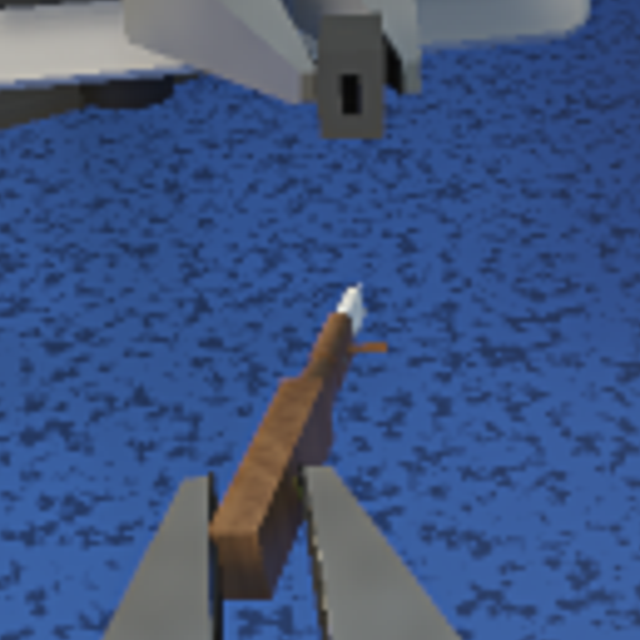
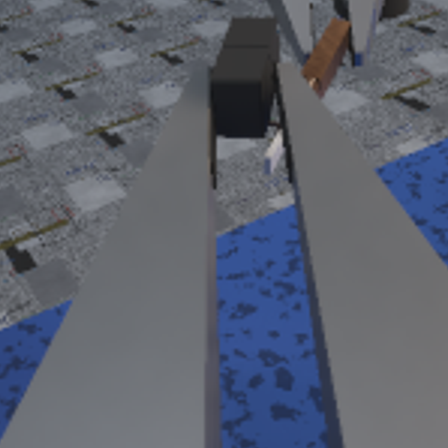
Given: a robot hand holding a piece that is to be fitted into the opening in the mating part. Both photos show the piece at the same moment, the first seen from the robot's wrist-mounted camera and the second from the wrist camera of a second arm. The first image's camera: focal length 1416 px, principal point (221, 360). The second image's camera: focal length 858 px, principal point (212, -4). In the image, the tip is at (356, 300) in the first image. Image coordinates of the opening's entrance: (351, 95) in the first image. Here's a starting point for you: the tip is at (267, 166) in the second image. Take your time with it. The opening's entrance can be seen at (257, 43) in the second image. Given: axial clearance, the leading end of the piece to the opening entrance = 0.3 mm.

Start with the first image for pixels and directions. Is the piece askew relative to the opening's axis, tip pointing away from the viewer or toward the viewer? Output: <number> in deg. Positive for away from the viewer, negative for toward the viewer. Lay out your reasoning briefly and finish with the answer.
Tip at (356, 300)
50 mm back along its center line: (273, 488)
If it were straight, that would be at (353, 477)
The difference has a component of 17.6 px away from the viewer
At about 7.85 px/mm, that's 17.6 / 7.85 = 2.2 mm
Its rear end leans asin(2.2 / 50) = 3° that way, so its tip points toward the viewer
=> -3
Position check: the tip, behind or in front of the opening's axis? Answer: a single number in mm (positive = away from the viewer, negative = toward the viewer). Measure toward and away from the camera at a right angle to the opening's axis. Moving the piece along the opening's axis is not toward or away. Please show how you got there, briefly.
The first image: tip at (356, 300), opening at (351, 95)
The second image: tip at (267, 166), opening at (257, 43)
Let g be the gap along the axis, d the offset away from the first image's camera, and s the offset to the right in the first image
s ≈ 1.6 mm
In the first image it looks 28.5 mm out along the axis: 0.25 g + 0.97 d - 0.02 s = 28.5
In the second image it looks -24.0 mm out along the axis: 0.5 g - 0.81 d - 0.32 s = -24.0
Solving: g = 0.5 mm, d = 29.3 mm
=> 29.3
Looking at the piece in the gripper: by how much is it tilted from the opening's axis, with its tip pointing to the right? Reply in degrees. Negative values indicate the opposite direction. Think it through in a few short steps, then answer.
Tip at (356, 300)
50 mm back along its center line: (273, 488)
If it were straight, that would be at (353, 477)
The difference has a component of 79.8 px to the left
At about 9.06 px/mm, that's 79.8 / 9.06 = 8.8 mm
Its rear end leans asin(8.8 / 50) = 10° that way, so its tip points to the right
=> 10
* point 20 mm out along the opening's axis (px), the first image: (349, 138)
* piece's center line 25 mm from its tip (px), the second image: (300, 106)
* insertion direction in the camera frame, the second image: [-0.19, 0.43, -0.88]
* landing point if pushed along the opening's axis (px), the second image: (267, 167)
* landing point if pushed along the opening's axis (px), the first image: (356, 299)
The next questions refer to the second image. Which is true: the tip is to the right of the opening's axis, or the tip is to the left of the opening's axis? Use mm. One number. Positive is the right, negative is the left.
8.0
